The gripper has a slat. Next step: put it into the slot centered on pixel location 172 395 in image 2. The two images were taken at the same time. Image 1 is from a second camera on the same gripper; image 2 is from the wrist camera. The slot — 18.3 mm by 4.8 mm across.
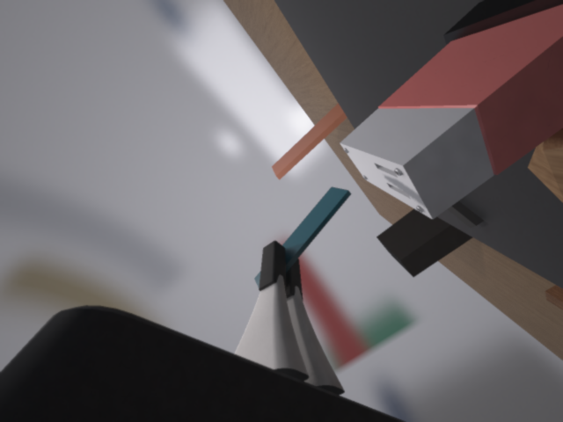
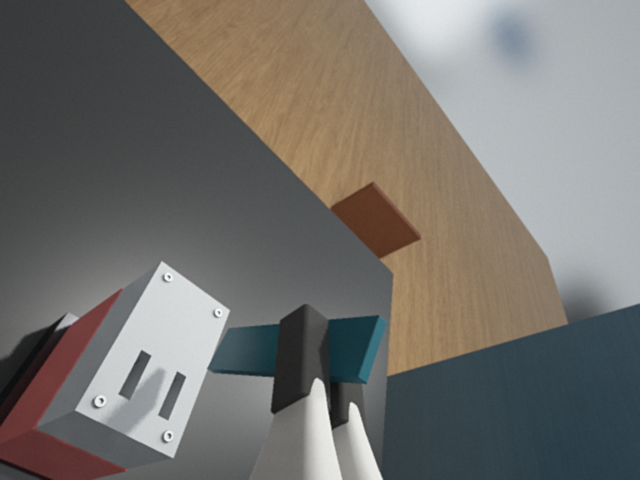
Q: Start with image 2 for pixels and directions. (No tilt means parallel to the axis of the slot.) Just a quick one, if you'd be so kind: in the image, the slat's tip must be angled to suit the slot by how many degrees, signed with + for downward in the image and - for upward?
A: +11°

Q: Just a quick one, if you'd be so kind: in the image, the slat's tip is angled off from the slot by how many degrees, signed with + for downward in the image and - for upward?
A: -11°

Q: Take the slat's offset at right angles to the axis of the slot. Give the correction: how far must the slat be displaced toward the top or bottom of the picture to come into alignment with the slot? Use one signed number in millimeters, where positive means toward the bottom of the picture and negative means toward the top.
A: +9 mm

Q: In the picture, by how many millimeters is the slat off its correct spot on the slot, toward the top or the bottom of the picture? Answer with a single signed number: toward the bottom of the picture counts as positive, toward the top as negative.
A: -9 mm

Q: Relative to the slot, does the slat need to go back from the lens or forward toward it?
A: Forward toward the lens, 10 mm.

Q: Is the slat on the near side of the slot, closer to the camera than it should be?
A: No

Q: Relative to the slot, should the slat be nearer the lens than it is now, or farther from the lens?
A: Nearer

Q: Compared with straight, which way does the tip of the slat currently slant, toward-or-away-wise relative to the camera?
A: Away from the camera
